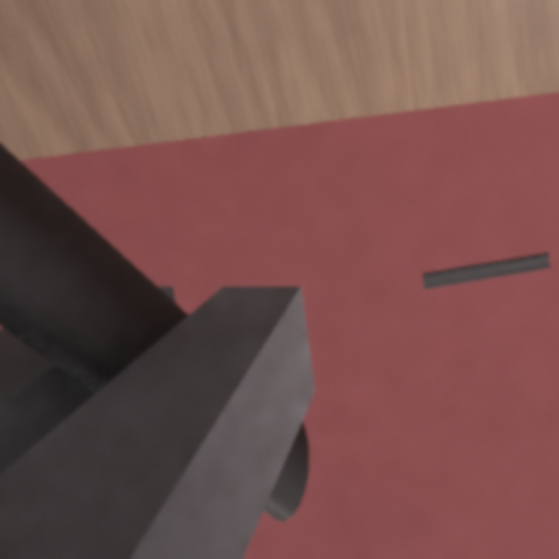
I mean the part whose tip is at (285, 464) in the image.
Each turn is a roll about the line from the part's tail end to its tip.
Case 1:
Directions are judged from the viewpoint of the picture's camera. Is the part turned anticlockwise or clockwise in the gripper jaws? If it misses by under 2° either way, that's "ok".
anticlockwise
